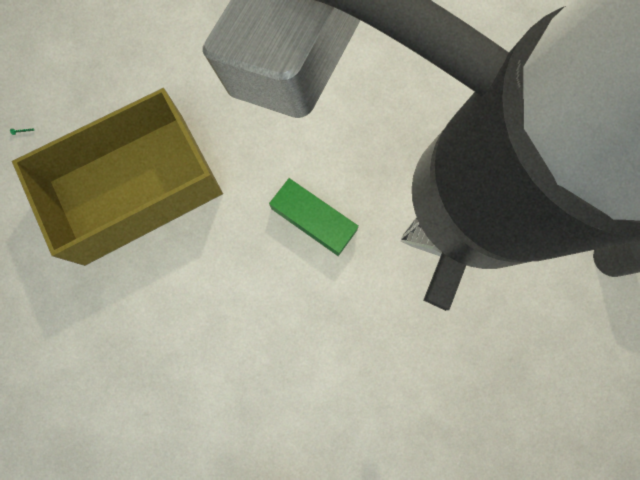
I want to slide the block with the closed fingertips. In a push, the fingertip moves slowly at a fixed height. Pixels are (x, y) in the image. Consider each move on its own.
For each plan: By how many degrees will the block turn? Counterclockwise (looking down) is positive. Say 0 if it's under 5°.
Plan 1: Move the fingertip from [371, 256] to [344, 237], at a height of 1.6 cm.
0
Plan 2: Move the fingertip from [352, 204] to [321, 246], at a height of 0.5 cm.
-44
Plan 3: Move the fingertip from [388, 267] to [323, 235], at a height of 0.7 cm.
-6
